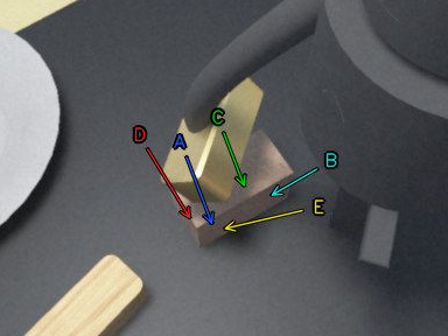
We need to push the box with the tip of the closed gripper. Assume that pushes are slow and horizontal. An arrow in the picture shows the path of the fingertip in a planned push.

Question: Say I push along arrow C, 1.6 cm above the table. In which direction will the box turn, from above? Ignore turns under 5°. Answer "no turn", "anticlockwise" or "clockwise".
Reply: clockwise
